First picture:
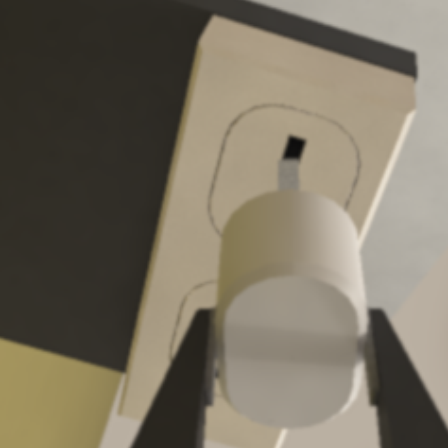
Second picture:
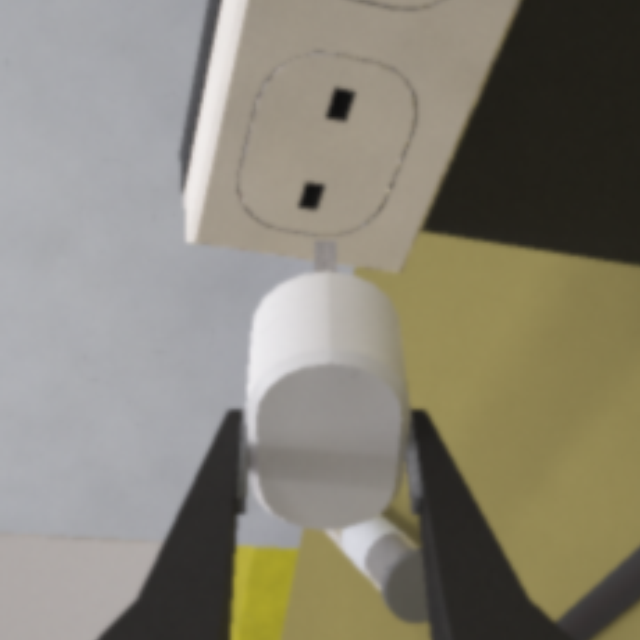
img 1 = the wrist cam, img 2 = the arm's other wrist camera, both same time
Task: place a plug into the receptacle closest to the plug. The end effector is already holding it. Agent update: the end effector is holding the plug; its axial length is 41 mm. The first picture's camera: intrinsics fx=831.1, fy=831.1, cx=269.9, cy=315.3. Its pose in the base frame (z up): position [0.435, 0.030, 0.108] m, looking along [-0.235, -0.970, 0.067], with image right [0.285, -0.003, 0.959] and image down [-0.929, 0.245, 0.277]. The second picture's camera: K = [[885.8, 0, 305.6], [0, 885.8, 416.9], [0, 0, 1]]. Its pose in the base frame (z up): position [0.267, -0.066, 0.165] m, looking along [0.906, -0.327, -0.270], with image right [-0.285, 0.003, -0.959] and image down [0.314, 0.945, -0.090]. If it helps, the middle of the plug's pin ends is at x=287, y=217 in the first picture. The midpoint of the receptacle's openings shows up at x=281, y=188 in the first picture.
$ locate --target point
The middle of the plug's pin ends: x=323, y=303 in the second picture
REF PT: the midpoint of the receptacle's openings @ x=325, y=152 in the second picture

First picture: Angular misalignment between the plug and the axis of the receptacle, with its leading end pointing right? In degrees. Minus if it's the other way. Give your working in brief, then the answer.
Leading end at x=287, y=217
30 mm back along its center line: x=289, y=314
If it were straight, that would be at x=270, y=299
The difference has a component of 21.7 px right
At about 5.54 px/mm, that's 21.7 / 5.54 = 3.9 mm
Its back end leans asin(3.9 / 30) = 7° that way, so its leading end points left
Answer: -7
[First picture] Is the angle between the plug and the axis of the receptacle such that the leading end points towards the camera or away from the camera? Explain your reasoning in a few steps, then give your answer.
If it were straight, the plug would be seen about 30° from end-on
It's seen about 36° from end-on
Its back end leans 36 - 30 = 6° away from the camera, so its leading end points towards the camera
Answer: Towards
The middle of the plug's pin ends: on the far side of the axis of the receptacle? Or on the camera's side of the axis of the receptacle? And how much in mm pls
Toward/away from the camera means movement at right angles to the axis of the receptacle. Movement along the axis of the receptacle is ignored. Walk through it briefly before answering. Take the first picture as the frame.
The first picture: leading end at x=287, y=217, receptacle at x=281, y=188
The second picture: leading end at x=323, y=303, receptacle at x=325, y=152
Let g be the gap along the axis, d the offset away from the first picture's camera, and s the offset to the right in the first picture
s ≈ 2.5 mm
In the first picture it looks 5.6 mm out along the axis: 0.47 g + 0.88 d - 0.01 s = 5.6
In the second picture it looks 27.1 mm out along the axis: 0.55 g - 0.78 d - 0.32 s = 27.1
Solving: g = 34.0 mm, d = -11.8 mm
Answer: Camera's side, 11.8 mm
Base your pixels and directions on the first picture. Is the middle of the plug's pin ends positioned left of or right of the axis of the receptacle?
Right
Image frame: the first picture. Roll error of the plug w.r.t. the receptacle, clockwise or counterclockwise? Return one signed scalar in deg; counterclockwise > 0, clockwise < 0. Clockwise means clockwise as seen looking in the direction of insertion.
15
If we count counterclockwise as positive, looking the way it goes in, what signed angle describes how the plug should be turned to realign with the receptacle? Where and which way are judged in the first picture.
-15°
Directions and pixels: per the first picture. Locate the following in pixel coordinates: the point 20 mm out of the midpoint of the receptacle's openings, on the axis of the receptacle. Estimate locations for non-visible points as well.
x=272, y=228
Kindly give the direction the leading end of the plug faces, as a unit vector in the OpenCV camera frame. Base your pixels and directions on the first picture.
[0.00, -0.68, 0.74]
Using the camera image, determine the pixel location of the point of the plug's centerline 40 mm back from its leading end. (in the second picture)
x=327, y=448
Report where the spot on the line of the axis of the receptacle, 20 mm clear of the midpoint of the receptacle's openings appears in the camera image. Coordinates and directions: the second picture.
x=338, y=209
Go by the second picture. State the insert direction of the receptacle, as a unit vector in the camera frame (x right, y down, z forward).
[-0.11, -0.75, 0.65]
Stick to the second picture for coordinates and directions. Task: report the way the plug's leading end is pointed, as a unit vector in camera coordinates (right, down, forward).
[0.00, -0.68, 0.74]
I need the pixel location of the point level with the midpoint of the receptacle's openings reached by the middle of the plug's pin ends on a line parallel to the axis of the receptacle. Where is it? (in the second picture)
x=304, y=199
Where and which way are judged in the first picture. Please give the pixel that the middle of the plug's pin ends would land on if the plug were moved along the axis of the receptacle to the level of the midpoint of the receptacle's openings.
x=300, y=147
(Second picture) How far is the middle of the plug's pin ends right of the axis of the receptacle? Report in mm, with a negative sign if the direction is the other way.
-6.5
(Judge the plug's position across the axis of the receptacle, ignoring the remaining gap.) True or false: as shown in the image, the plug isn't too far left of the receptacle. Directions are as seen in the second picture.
False
